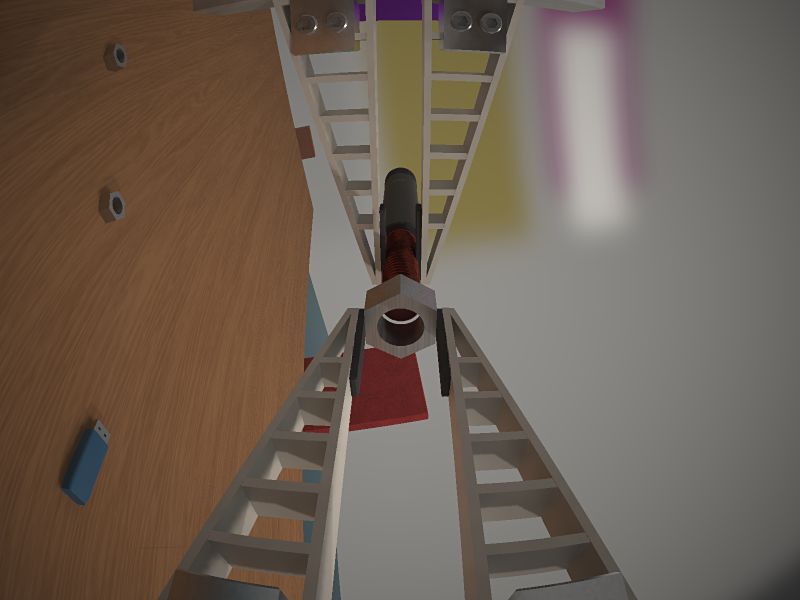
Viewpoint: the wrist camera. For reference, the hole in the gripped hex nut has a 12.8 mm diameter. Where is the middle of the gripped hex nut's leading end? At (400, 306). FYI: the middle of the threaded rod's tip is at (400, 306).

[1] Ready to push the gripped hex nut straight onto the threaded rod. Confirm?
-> Yes. It's lined up and straight, so slide it straight on.
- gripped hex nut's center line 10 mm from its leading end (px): (400, 327)
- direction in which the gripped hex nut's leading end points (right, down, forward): [0.01, -0.54, 0.84]
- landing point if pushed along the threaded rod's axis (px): (400, 306)
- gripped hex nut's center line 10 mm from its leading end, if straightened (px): (400, 327)
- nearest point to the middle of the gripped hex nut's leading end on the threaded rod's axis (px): (400, 306)
